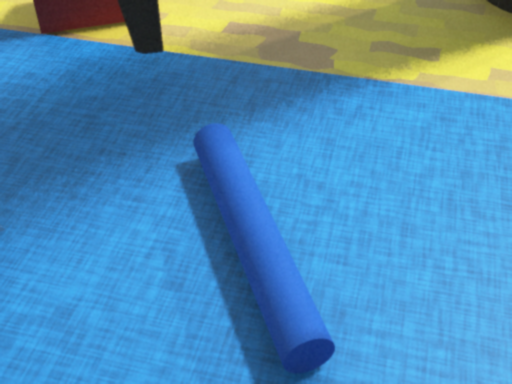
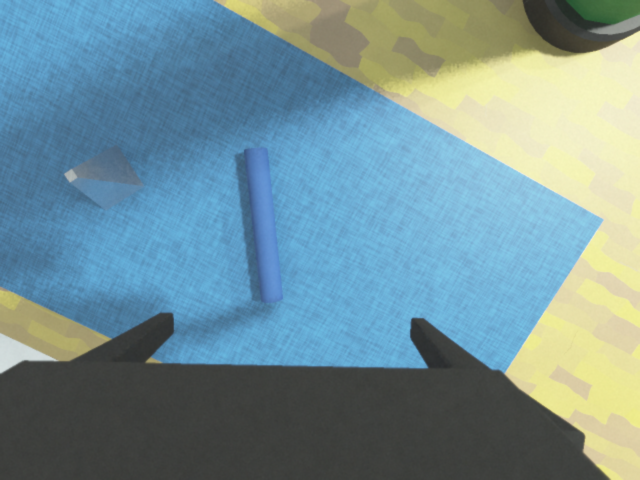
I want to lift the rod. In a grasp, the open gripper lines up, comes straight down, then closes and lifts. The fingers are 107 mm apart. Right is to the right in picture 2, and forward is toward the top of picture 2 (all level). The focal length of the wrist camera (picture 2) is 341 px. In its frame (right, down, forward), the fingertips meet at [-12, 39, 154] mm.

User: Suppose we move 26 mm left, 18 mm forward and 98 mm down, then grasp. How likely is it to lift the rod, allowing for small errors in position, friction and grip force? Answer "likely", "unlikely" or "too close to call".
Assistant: likely

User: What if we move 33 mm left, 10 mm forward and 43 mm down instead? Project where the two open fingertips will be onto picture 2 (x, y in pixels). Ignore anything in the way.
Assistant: [146, 276] and [334, 280]

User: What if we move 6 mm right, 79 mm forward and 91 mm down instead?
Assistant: [230, 160] and [387, 164]

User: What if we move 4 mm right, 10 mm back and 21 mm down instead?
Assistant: [201, 324] and [407, 328]

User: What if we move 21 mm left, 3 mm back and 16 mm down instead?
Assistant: [144, 316] and [359, 321]
